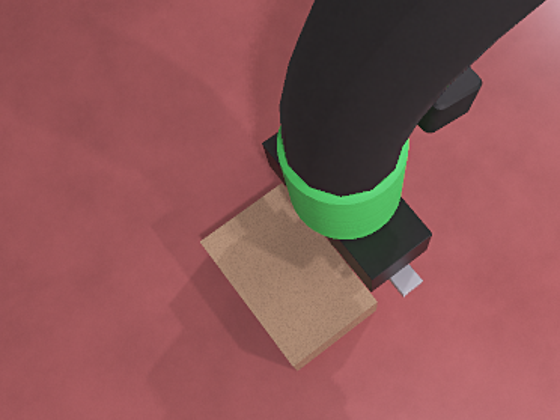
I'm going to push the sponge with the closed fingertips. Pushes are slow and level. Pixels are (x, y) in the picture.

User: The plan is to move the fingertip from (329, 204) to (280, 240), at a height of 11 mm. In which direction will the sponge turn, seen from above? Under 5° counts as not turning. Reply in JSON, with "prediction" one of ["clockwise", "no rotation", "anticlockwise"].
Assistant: {"prediction": "anticlockwise"}

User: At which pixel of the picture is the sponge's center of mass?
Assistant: (289, 276)
